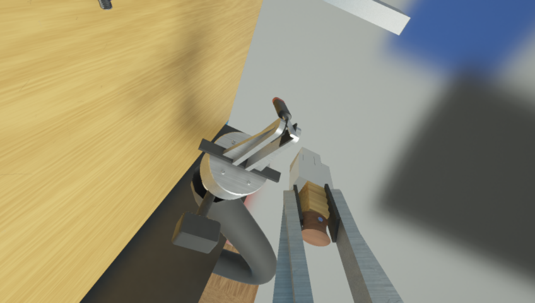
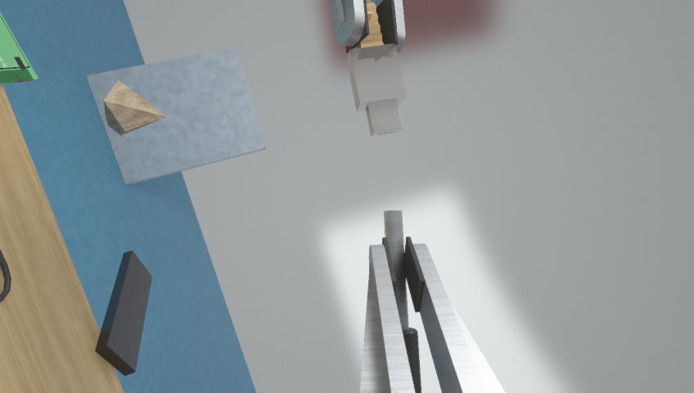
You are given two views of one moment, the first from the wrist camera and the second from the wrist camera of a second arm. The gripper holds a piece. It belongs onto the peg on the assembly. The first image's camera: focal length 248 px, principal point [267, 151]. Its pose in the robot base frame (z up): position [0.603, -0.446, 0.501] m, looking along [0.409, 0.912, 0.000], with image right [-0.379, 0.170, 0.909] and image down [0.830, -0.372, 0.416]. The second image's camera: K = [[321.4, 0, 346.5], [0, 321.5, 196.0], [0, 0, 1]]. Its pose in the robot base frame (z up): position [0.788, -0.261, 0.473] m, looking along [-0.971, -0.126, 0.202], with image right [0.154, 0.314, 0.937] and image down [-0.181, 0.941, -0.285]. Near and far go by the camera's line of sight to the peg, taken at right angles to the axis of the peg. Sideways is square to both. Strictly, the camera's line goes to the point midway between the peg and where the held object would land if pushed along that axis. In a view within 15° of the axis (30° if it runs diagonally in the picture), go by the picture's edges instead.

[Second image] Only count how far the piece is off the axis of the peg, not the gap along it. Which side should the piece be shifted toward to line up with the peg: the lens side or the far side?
the lens side

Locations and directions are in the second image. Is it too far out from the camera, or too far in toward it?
Too far out from the camera, 3.9 mm.

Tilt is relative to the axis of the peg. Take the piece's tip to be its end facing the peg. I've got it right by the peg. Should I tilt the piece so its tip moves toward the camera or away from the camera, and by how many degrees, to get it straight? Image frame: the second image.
Tip toward the camera, 8°

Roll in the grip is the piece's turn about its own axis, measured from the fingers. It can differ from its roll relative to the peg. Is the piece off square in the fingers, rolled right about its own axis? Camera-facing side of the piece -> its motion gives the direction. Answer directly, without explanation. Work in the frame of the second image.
No

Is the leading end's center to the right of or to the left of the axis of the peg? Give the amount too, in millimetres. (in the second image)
0.8 mm left

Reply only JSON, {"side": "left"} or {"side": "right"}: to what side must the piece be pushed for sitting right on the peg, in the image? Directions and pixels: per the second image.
{"side": "right"}
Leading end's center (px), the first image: [308, 155]
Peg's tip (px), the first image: [294, 136]
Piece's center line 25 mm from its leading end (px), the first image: [310, 178]
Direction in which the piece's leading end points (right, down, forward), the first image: [0.10, -0.49, 0.86]
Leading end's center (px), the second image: [386, 132]
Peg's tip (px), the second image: [392, 210]
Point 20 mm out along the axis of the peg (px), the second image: [390, 163]
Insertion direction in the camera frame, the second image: [0.03, 0.98, -0.18]
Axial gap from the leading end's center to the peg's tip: 34.8 mm
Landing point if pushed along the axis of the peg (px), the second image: [390, 212]
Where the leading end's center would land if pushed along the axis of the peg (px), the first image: [297, 132]

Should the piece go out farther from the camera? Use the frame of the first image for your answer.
Yes

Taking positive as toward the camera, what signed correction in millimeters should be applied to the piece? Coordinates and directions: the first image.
-2.4 mm

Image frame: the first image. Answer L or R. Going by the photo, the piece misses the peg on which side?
R
